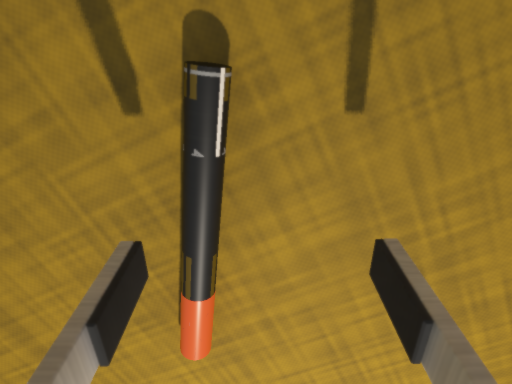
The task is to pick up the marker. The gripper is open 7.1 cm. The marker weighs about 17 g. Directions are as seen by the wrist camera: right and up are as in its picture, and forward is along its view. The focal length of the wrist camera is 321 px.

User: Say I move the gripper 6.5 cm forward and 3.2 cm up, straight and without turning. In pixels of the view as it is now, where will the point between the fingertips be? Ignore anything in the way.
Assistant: (257, 170)

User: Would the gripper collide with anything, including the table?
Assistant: Yes

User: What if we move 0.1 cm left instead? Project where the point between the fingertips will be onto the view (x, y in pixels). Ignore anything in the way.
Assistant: (256, 257)

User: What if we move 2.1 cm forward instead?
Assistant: (258, 246)

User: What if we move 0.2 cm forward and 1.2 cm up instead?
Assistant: (258, 217)

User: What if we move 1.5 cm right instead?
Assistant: (304, 257)
